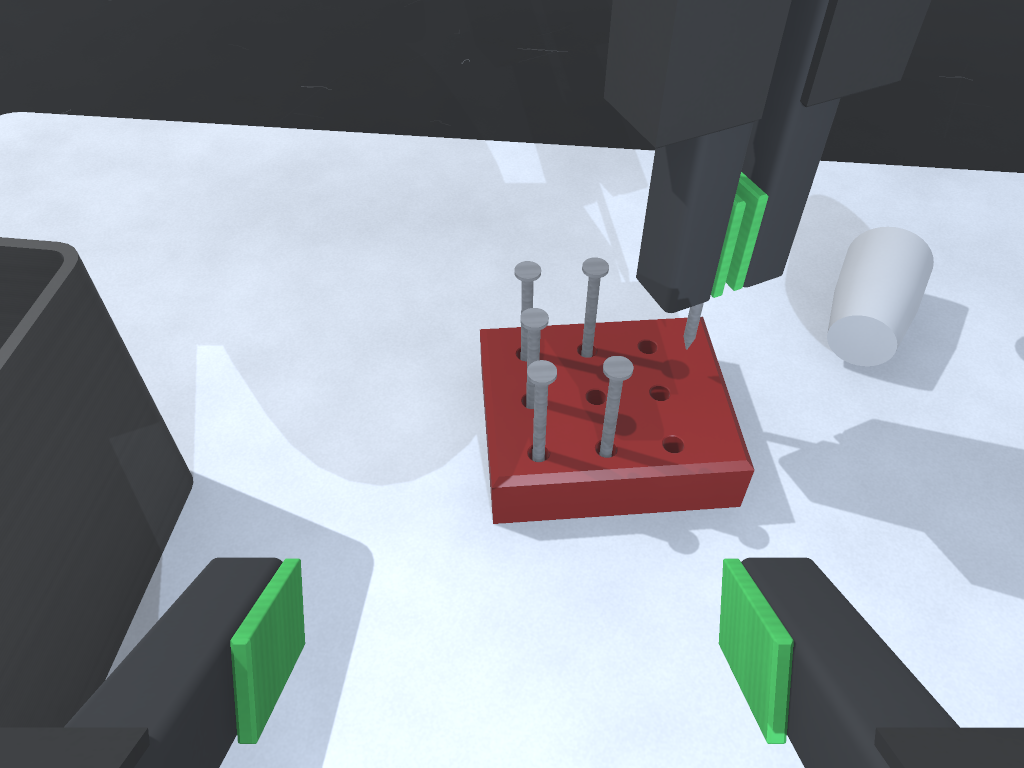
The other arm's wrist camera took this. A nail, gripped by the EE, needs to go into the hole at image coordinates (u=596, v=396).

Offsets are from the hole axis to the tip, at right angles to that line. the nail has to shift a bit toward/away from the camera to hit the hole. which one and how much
toward, 13.7 mm

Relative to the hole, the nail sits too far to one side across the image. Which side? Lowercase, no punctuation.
right

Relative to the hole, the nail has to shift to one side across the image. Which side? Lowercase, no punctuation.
left
